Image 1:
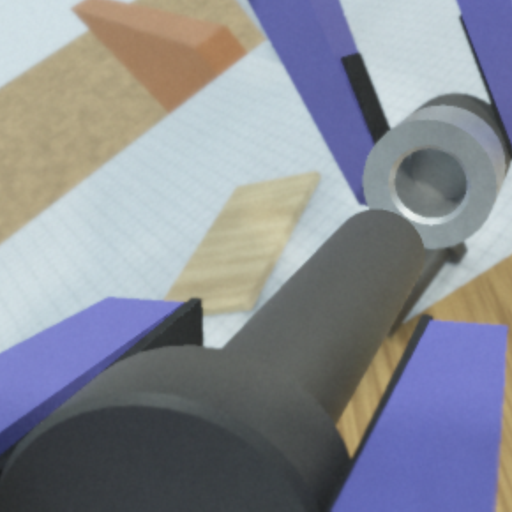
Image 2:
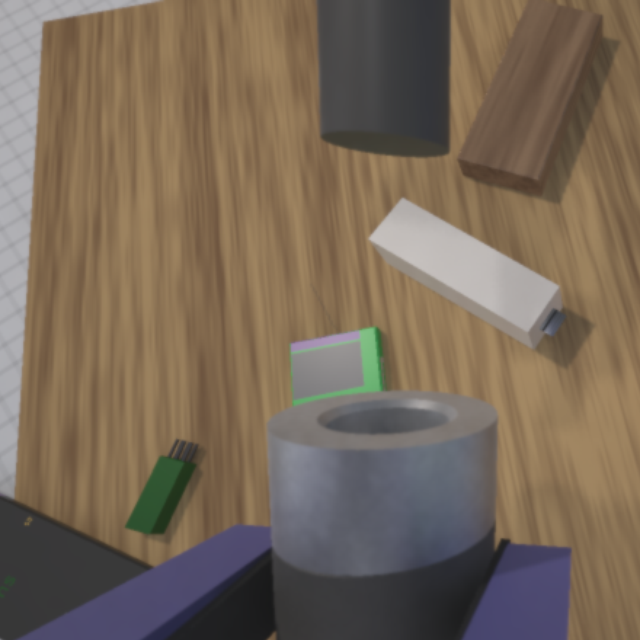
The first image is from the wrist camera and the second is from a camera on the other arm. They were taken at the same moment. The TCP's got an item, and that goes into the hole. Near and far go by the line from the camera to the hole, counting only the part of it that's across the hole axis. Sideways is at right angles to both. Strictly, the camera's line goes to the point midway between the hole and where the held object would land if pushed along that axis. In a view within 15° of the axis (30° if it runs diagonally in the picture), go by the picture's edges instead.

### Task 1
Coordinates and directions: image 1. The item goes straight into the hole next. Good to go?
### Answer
Yes. It's lined up and straight, so slide it straight in.
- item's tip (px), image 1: [378, 253]
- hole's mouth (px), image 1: [429, 185]
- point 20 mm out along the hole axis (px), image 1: [394, 232]
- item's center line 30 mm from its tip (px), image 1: [262, 409]
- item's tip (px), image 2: [387, 145]
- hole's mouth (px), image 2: [390, 414]
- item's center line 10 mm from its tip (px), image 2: [386, 34]
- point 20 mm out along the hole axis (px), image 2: [388, 217]
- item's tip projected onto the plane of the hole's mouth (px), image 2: [390, 414]
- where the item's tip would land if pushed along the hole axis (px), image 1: [429, 185]
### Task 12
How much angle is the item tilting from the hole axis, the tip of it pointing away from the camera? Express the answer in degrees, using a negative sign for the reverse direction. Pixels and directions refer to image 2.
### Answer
0.0
